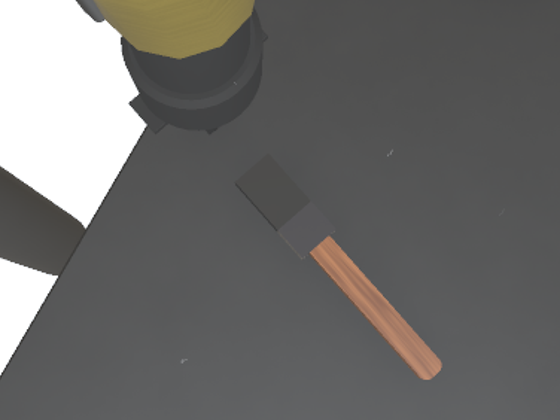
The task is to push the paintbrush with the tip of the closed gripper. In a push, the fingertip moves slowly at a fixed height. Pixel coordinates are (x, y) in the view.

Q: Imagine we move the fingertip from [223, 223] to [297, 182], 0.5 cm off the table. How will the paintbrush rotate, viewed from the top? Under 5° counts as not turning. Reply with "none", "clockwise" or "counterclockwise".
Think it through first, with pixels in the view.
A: In the view, it goes mostly right.
The center of mass is at [330, 257].
The push's line passes above the center of mass.
Pushing right, above the center of mass, turns it clockwise.
Answer: clockwise
